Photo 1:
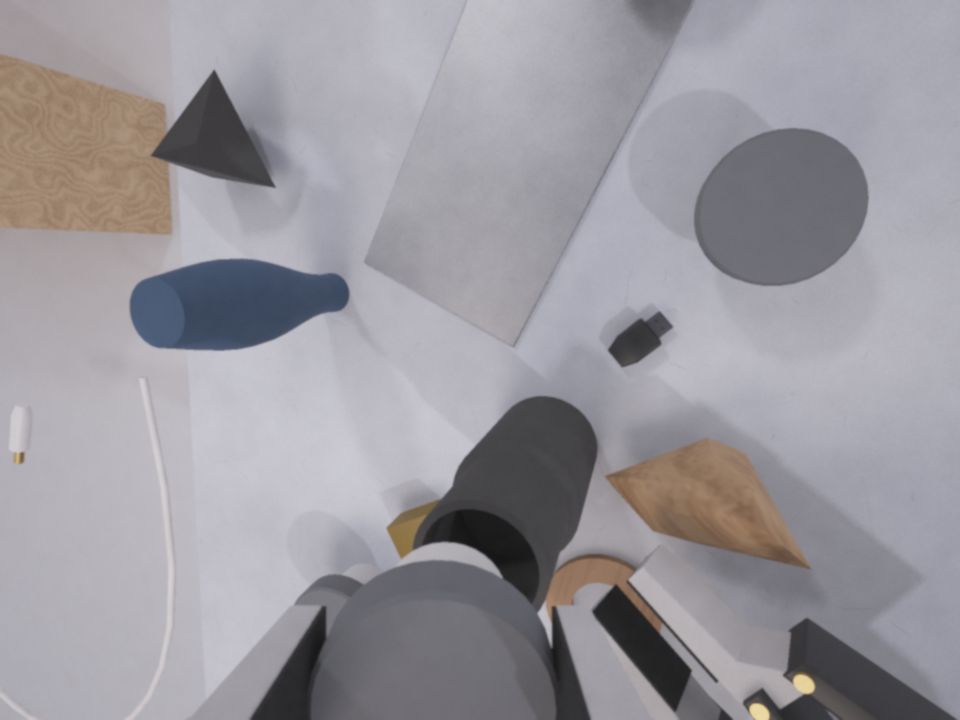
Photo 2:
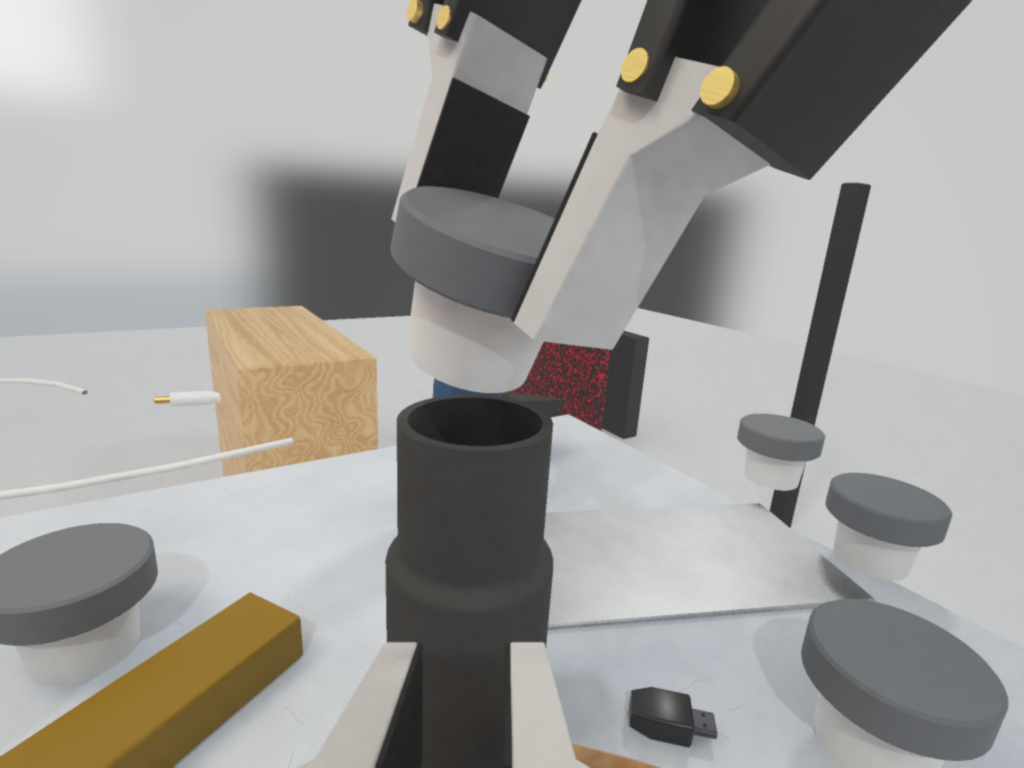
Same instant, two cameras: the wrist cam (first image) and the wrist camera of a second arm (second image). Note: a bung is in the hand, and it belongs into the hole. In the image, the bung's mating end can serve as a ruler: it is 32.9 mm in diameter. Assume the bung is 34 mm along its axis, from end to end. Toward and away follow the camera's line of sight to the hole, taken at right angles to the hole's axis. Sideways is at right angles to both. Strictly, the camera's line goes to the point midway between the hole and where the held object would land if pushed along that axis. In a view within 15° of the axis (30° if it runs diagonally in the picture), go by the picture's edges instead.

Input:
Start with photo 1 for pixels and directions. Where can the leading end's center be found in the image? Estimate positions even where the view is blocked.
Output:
x=445, y=600
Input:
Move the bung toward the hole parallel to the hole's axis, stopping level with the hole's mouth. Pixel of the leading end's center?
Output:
x=465, y=566
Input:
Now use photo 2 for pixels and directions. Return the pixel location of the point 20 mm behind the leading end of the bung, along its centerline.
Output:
x=489, y=283
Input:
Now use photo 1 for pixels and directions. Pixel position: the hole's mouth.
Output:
x=478, y=567
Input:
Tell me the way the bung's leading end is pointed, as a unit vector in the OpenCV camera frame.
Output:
[0.00, -0.13, 0.99]
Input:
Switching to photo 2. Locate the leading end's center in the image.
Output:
x=468, y=358
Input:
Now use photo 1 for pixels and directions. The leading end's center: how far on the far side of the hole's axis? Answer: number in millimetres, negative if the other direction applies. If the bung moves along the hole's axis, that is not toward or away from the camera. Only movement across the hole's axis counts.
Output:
2
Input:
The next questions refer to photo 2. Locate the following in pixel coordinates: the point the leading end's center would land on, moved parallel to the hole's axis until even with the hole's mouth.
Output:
x=466, y=415
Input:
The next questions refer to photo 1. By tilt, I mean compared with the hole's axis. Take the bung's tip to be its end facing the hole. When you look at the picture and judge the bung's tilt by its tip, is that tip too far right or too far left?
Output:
The tip is too far left.
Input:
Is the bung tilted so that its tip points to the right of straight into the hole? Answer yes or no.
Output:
no
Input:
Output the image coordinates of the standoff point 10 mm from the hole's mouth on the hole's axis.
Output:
x=465, y=589
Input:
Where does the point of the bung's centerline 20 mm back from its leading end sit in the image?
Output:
x=439, y=657
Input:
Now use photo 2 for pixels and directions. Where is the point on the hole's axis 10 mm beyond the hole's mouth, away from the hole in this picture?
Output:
x=477, y=380
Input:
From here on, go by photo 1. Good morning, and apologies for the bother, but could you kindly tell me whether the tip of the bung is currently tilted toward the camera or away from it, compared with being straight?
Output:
Away
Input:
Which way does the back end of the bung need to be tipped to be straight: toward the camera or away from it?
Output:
The back end needs to be tipped away from the camera.
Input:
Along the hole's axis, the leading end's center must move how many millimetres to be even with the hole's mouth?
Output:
15 mm
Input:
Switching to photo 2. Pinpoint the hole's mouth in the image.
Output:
x=475, y=419
